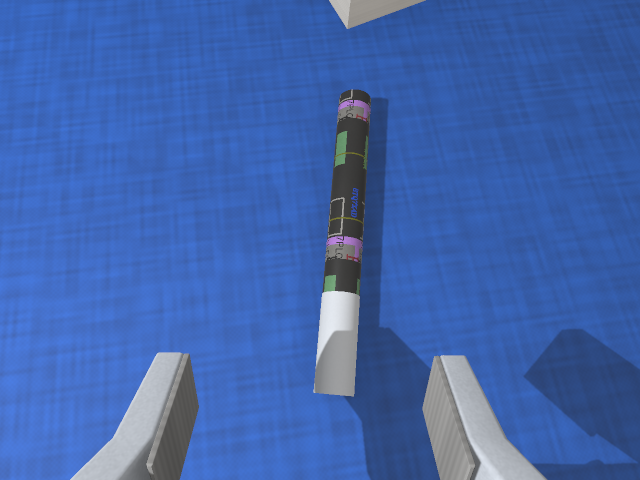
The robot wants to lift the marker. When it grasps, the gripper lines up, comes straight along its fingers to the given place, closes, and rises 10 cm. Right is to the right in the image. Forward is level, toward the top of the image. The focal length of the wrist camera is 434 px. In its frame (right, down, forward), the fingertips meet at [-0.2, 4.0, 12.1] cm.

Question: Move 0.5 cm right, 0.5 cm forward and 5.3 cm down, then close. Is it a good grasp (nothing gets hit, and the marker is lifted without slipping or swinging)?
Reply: Yes.
